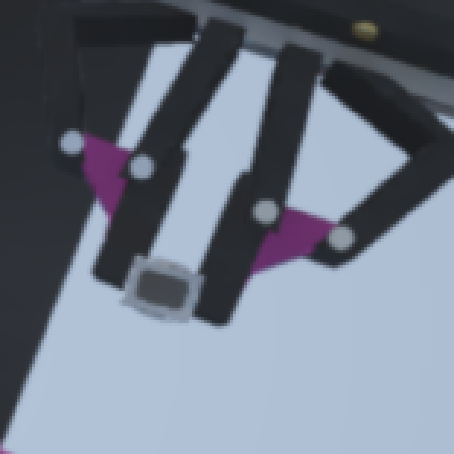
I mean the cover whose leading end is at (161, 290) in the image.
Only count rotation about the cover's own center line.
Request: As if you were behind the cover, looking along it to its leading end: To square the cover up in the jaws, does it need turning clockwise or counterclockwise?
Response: counterclockwise

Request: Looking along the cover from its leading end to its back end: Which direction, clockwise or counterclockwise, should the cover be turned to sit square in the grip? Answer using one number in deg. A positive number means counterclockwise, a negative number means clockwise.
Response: -4.0
